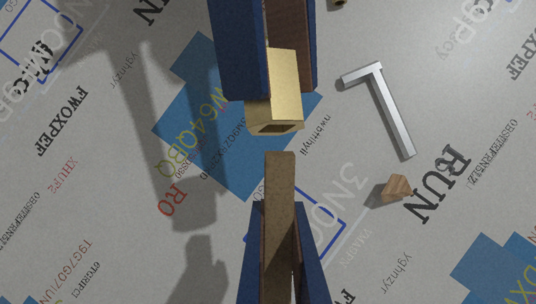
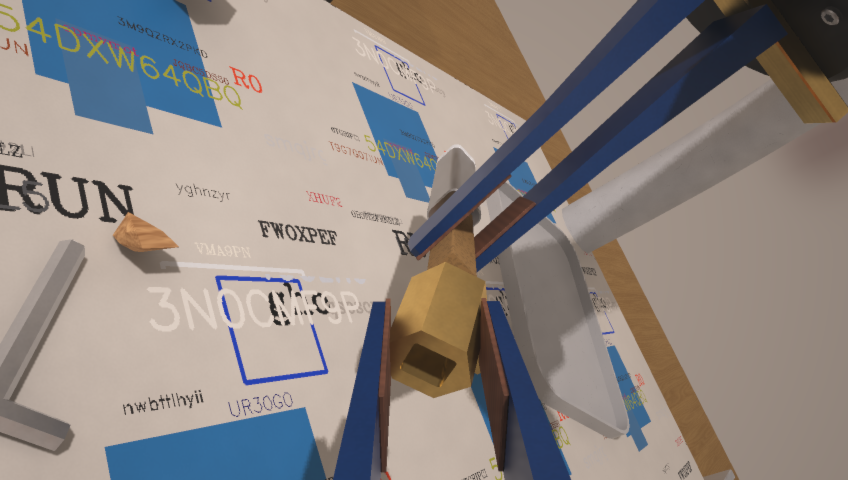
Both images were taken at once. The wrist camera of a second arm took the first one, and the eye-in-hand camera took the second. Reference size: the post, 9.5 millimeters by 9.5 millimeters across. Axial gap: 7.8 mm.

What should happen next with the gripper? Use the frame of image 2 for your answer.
Swing the grasped piece's tail end 11° to the right and 19° nearer to the camera, pivoting on its leading end. Roll it 21° clockwise, as seen from its tail end. Move the grasped piece 2 mm nearer to the camera. Then slide it straight on.
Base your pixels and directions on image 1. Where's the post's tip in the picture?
[279, 153]
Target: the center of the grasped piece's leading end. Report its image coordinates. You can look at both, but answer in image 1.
[276, 128]
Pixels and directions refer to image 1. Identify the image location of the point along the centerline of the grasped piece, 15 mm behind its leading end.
[271, 84]
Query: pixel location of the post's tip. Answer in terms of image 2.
[451, 277]
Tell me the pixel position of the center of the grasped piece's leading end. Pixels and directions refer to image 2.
[450, 295]
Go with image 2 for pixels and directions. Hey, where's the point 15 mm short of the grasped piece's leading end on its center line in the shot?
[436, 338]
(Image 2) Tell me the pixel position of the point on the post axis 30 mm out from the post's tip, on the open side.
[449, 329]
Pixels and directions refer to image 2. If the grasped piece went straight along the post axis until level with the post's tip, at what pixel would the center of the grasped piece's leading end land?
[450, 283]
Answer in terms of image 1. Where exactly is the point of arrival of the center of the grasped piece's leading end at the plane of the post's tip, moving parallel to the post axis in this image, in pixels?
[276, 152]
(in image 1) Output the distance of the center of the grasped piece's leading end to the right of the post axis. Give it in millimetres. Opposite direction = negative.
-1
